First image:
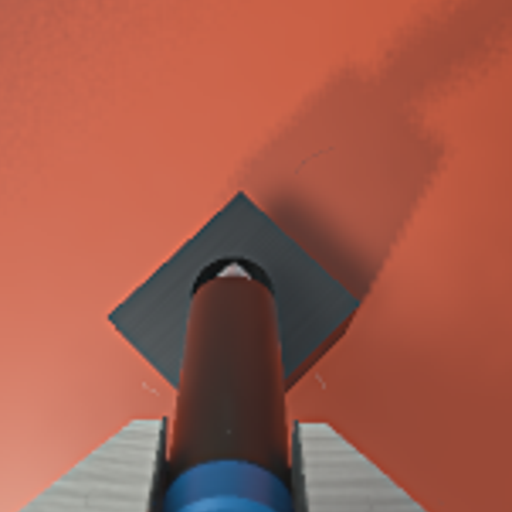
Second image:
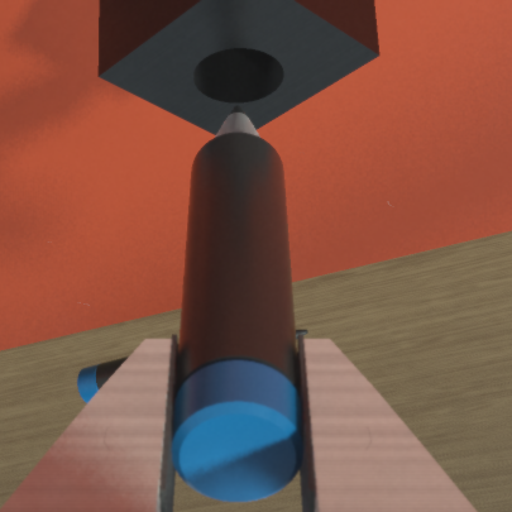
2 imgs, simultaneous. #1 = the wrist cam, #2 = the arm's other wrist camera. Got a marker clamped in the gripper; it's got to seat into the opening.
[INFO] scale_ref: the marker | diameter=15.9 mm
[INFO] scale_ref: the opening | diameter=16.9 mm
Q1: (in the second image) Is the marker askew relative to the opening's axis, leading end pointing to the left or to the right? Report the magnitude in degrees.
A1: right, 1°

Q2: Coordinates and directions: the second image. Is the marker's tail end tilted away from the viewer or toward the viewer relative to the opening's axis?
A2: toward

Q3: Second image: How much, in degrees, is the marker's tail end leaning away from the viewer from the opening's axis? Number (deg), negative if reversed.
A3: -32

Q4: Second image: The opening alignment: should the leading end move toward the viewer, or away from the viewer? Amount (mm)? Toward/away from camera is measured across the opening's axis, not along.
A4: toward, 6.2 mm

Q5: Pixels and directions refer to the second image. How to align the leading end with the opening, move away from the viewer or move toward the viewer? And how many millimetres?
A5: toward, 6.2 mm
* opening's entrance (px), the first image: (232, 297)
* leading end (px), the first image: (234, 264)
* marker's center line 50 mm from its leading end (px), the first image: (231, 371)
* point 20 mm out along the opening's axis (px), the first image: (229, 278)
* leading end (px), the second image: (237, 109)
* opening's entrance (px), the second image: (238, 76)
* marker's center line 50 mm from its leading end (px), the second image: (237, 243)
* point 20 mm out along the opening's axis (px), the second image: (242, 170)
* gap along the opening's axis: 2.9 mm
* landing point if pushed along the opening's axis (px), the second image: (237, 96)
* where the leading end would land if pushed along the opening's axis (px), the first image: (234, 267)
